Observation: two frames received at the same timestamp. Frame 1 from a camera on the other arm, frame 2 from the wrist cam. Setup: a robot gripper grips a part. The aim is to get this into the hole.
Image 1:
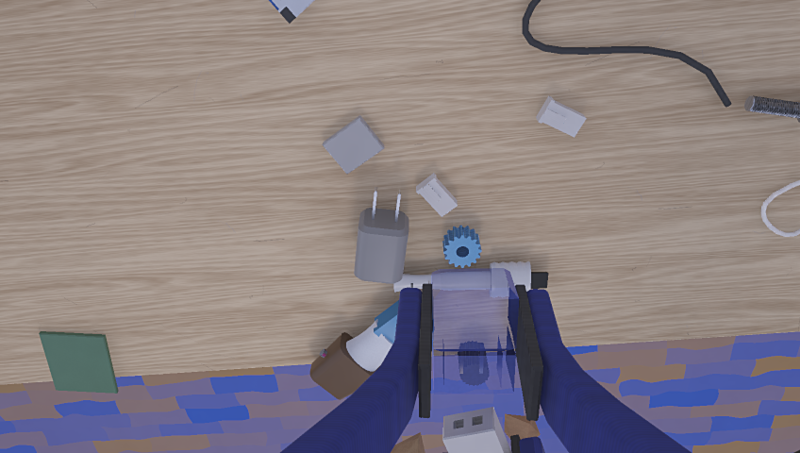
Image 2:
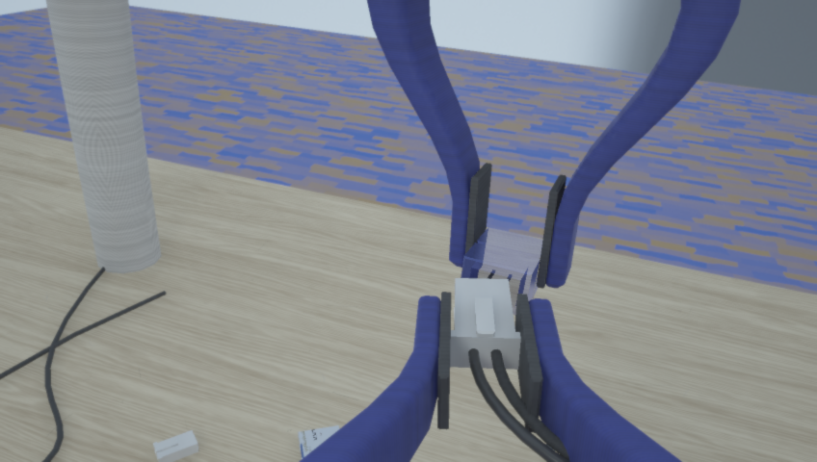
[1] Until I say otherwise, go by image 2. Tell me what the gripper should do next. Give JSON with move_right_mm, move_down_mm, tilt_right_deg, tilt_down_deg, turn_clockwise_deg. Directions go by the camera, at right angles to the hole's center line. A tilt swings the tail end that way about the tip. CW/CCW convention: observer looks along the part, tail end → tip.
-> {"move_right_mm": 0.5, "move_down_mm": 3.1, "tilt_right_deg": -18, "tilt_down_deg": -7, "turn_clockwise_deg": 6}
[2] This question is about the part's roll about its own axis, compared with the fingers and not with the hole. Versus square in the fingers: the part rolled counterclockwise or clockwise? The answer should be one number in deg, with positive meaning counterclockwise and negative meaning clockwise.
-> 0.0
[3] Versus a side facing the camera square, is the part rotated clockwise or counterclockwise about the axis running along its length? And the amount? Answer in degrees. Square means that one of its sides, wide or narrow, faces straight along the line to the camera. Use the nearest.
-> 5.2° clockwise
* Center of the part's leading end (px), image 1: (467, 422)
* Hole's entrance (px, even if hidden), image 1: (471, 378)
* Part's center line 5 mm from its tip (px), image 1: (474, 438)
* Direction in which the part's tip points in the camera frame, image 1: [-0.35, -0.84, -0.43]
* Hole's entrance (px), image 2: (493, 287)
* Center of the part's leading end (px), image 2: (480, 291)
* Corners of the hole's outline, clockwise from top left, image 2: (471, 267), (520, 280), (515, 307), (467, 294)
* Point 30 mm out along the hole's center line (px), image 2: (452, 350)
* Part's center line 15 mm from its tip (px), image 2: (483, 331)
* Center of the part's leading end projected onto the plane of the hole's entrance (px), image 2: (491, 275)
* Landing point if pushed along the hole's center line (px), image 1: (468, 387)
